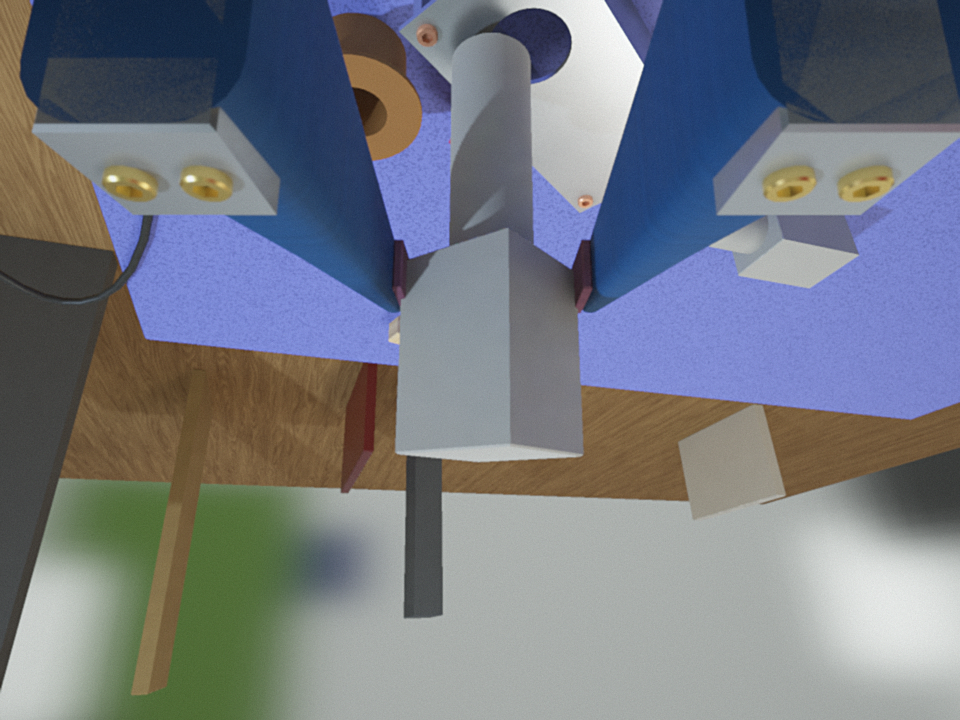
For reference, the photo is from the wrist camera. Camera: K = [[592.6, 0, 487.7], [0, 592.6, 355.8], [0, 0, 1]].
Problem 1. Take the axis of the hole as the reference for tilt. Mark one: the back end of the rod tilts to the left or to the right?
left
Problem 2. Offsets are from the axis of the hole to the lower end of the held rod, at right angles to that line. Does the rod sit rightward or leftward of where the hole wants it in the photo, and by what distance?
Leftward, 11.2 mm
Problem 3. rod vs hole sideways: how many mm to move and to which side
11.2 mm, right
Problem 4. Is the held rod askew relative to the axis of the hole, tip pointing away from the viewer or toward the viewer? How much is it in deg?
toward, 11°
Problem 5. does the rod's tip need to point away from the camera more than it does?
yes
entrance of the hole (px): (529, 48)
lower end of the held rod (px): (491, 57)
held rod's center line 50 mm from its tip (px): (491, 216)
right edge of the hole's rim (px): (572, 43)
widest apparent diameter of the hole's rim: 86 px
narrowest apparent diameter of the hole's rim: 75 px
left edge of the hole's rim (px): (487, 54)
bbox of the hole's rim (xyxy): [487, 7, 571, 84]
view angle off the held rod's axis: 49°
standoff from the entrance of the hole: 2.5 mm
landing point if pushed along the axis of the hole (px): (490, 51)
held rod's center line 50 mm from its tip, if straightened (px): (500, 193)
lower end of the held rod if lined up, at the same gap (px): (530, 54)
